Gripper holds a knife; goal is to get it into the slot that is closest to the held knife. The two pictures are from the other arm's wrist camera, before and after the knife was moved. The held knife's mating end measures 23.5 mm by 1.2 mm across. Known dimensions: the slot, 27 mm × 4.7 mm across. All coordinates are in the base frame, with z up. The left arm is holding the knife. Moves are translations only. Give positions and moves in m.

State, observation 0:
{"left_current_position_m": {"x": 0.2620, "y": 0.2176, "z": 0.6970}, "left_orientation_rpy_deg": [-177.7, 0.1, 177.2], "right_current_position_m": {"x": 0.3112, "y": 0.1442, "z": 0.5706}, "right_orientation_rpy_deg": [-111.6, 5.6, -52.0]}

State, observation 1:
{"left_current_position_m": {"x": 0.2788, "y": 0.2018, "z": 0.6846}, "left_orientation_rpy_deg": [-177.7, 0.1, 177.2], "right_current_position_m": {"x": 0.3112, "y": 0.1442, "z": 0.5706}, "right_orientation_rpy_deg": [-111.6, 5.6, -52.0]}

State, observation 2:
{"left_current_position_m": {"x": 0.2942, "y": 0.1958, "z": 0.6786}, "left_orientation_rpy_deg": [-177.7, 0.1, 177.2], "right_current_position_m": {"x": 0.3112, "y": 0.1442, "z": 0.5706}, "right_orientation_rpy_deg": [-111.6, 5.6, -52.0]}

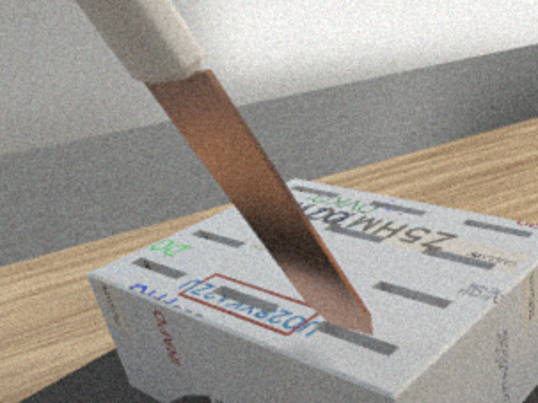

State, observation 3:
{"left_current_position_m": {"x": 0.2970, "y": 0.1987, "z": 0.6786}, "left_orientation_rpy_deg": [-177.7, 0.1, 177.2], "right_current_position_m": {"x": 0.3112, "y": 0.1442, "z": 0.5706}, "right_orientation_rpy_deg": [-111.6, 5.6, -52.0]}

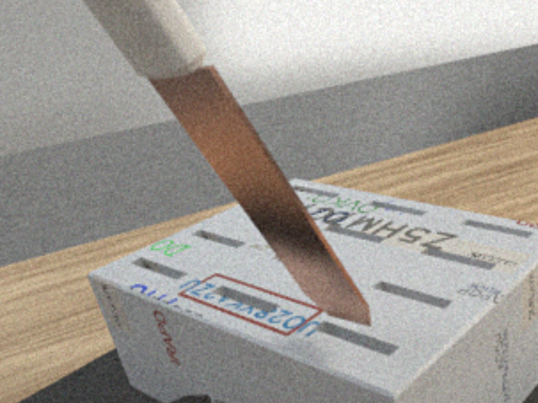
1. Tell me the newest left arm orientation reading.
[-177.7, 0.1, 177.2]
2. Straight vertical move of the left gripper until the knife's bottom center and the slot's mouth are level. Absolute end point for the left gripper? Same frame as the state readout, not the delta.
{"x": 0.2970, "y": 0.1987, "z": 0.6729}
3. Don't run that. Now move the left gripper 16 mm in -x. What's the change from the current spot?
{"x": -0.0160, "y": 0.0000, "z": 0.0000}
